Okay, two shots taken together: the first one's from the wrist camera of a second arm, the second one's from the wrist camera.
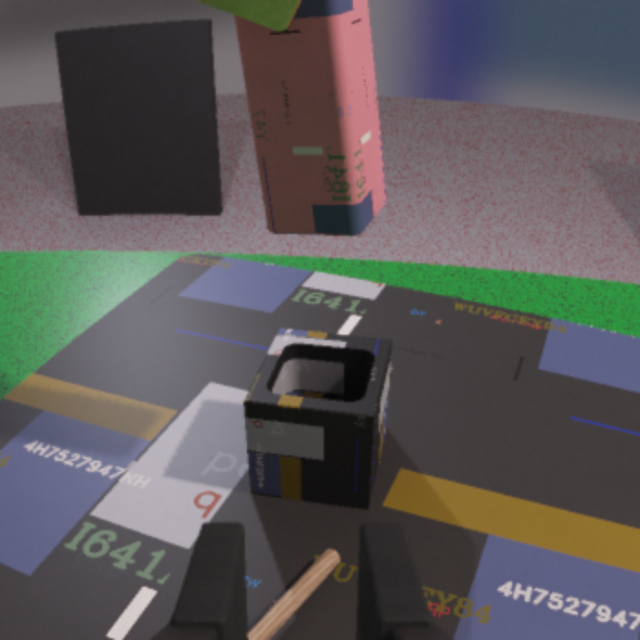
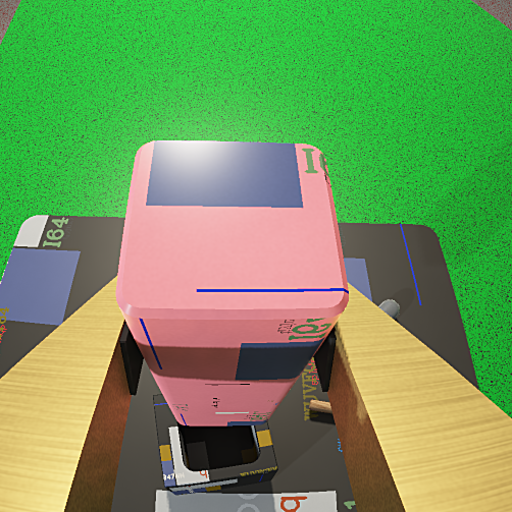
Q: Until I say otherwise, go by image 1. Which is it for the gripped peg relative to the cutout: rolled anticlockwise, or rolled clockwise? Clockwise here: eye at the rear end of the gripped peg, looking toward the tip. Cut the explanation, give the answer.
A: clockwise
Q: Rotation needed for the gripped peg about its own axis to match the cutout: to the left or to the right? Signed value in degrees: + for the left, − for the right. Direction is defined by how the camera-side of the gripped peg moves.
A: -8.4
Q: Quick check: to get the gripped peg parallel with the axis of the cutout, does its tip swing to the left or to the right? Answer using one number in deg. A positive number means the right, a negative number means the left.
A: -6.2
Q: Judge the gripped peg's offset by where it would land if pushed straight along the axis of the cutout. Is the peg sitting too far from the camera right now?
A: No
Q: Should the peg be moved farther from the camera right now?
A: Yes
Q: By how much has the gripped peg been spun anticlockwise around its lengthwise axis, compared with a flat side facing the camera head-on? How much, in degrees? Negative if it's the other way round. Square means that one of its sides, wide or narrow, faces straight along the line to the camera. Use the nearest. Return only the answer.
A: -21.5
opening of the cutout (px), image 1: [322, 370]
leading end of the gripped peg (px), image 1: [328, 217]
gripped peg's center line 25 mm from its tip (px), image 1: [320, 153]
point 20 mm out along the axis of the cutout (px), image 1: [322, 330]
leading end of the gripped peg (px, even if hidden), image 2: [221, 381]
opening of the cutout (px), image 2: [217, 431]
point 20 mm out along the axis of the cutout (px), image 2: [215, 422]
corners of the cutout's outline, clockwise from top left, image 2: [174, 401], [247, 390], [262, 461], [184, 473]
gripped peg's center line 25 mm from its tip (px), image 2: [222, 365]
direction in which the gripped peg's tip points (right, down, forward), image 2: [-0.09, 0.57, 0.82]
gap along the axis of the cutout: 72.1 mm
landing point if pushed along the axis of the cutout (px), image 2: [224, 424]
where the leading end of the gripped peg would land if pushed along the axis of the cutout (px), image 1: [327, 377]
